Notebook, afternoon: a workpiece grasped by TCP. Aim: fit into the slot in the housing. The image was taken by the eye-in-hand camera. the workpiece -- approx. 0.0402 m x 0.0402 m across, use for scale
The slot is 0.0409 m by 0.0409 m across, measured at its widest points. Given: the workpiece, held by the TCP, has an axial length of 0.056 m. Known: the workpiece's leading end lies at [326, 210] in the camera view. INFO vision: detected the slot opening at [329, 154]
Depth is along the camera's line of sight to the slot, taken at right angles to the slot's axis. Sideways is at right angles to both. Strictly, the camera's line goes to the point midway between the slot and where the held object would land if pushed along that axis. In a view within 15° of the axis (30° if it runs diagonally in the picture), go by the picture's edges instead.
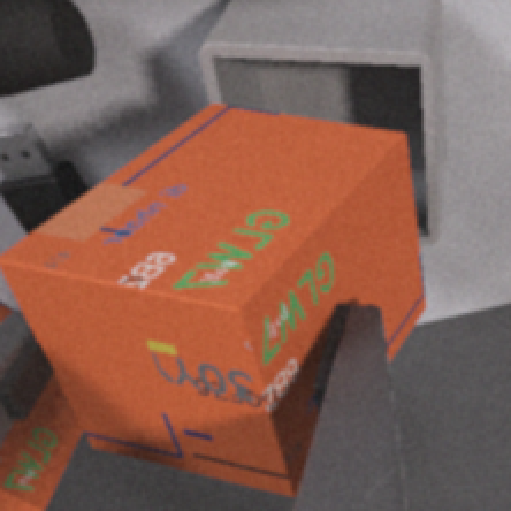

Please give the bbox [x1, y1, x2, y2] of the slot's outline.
[211, 56, 429, 236]

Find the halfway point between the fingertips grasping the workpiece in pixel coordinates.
[205, 318]

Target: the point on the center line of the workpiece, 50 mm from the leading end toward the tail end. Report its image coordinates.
[179, 363]

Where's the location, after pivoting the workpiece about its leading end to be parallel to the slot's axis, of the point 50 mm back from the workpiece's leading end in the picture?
[283, 373]

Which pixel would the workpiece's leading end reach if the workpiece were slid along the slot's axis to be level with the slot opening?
[337, 167]

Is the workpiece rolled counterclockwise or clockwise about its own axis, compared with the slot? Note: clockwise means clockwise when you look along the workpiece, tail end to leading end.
counterclockwise

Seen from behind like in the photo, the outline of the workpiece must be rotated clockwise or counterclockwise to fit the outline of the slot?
clockwise

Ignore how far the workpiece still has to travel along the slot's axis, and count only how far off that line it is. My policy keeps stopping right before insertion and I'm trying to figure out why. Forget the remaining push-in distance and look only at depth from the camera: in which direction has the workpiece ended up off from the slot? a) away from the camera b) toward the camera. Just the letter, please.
a

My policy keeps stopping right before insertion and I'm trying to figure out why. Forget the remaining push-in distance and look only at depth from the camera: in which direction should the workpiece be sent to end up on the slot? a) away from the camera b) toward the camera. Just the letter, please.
b

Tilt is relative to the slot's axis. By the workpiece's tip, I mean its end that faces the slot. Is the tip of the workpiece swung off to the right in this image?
Yes.

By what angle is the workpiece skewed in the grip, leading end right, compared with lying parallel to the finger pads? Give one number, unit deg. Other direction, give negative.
19
